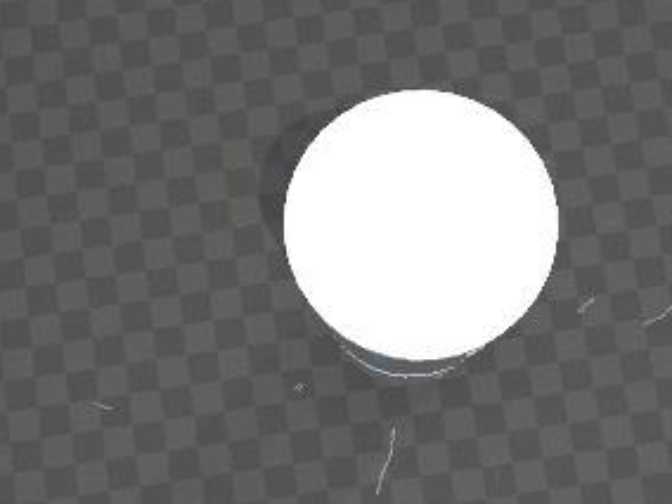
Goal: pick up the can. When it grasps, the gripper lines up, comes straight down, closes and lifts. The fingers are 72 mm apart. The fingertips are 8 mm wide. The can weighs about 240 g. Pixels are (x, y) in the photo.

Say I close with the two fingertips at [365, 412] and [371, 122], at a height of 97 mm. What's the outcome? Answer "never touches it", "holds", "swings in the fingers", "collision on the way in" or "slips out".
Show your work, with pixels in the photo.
Way in: clear.
The fingers overlap it by 37 mm from their tips.
Width at the pads: 50 mm
Once gripped, the pads press on it about 10° from head-on.
Weight: about 240 g
Center of mass: [411, 283], 11 mm horizontally from the middle of where it's gripped
The pads can hold that.
Answer: holds
